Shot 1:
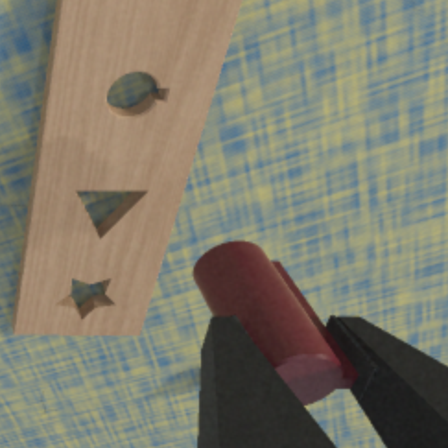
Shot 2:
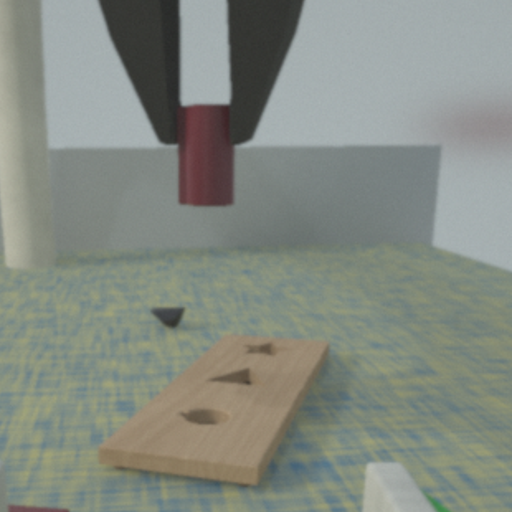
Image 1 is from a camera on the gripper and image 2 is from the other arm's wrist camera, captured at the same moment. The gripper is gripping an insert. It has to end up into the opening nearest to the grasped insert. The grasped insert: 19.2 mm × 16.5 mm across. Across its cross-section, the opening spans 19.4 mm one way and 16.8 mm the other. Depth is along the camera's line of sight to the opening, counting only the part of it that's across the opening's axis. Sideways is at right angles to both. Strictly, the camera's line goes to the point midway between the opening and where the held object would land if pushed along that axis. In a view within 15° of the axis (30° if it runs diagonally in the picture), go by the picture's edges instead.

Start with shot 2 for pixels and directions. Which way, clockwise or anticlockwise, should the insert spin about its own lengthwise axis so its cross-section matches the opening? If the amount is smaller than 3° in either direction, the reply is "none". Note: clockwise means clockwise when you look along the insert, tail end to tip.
none

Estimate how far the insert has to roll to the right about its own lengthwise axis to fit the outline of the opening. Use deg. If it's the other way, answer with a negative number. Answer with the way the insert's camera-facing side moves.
-0.3

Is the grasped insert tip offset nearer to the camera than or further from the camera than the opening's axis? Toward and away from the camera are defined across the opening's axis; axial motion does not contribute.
Further

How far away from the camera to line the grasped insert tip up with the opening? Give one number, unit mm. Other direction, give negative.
-3.5

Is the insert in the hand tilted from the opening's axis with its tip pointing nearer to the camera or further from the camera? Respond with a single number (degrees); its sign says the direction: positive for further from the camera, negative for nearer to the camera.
-0.3
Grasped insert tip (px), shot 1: [228, 265]
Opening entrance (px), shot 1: [133, 95]
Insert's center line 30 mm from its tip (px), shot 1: [293, 374]
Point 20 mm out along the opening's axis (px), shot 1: [152, 126]
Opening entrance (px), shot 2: [207, 415]
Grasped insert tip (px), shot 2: [210, 204]
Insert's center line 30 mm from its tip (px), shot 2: [210, 111]
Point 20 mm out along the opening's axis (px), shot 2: [207, 364]
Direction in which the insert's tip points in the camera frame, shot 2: [0.00, 0.95, 0.31]
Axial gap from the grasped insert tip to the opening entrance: 76.4 mm
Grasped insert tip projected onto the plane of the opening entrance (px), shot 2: [210, 412]
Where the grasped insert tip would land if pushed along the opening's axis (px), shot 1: [130, 105]

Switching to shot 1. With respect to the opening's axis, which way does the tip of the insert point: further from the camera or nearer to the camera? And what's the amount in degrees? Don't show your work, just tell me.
Nearer, 0.2°
